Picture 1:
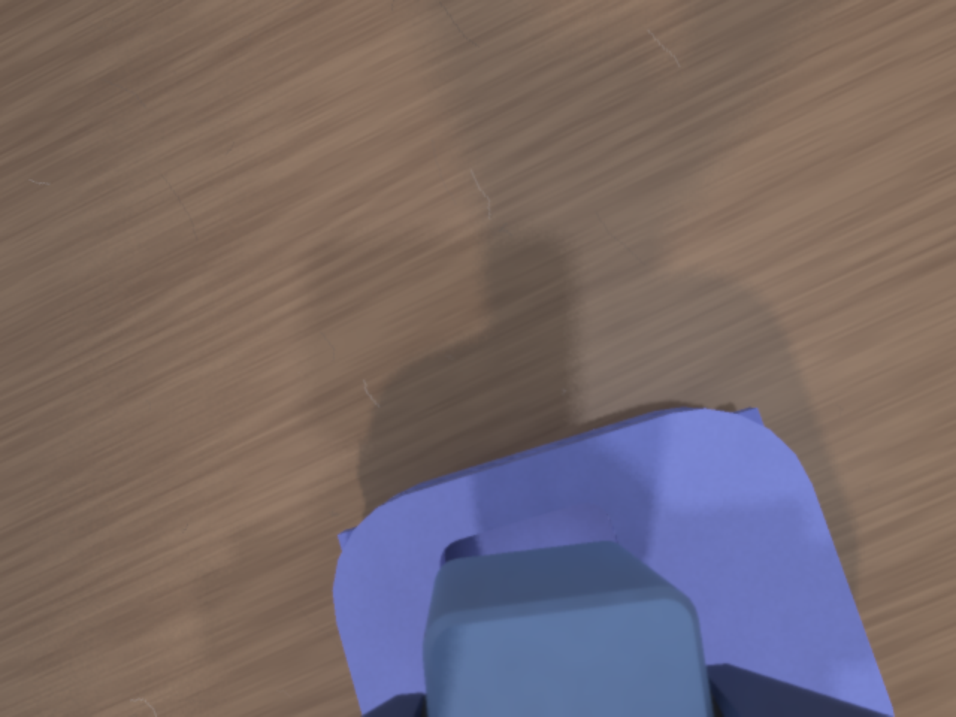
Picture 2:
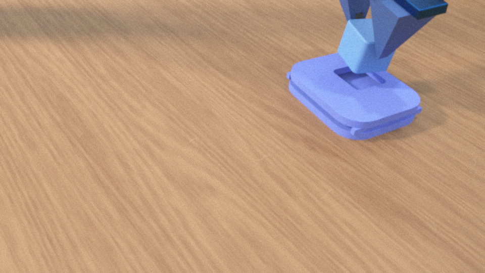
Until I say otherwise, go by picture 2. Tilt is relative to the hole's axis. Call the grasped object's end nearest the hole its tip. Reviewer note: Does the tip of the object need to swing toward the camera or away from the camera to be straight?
The tip needs to swing 5° toward the camera.
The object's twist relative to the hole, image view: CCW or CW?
CW
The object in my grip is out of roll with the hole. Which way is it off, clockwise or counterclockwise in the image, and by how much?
Clockwise, by 11°.
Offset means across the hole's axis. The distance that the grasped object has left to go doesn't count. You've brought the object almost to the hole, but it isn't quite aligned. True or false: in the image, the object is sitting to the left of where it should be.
True
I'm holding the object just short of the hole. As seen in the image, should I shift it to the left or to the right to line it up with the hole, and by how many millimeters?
To the right, 1 mm
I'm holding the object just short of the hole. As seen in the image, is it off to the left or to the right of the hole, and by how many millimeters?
To the left, 1 mm
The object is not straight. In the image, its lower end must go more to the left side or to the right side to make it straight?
right
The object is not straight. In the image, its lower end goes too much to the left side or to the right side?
left
